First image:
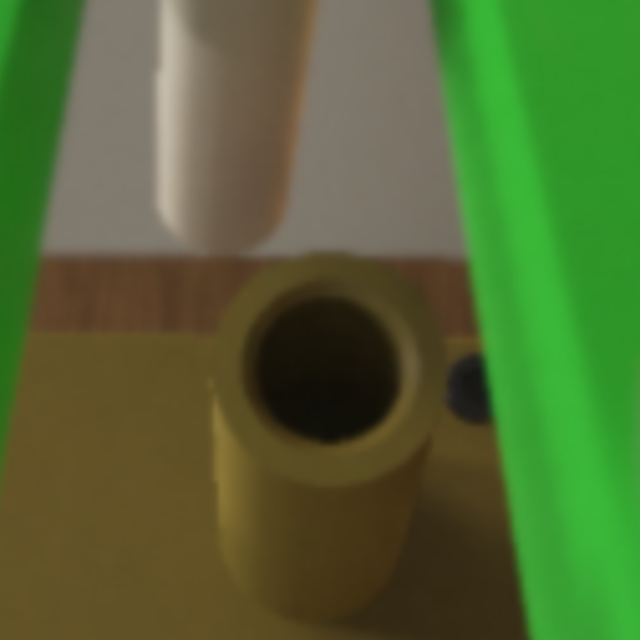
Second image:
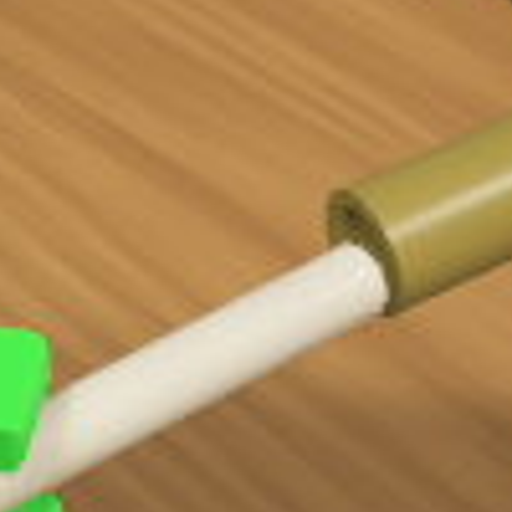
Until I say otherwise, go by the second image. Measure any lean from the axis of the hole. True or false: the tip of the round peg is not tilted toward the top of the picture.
False
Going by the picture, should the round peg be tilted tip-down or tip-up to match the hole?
tip-down
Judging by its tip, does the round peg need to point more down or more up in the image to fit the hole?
down
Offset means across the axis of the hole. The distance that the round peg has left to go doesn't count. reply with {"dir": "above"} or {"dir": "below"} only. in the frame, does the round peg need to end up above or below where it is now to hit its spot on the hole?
{"dir": "above"}
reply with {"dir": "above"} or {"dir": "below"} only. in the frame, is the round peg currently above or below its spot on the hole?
{"dir": "below"}
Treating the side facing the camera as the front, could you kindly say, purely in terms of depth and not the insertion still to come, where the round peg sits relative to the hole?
In front of it
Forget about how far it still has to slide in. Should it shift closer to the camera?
No
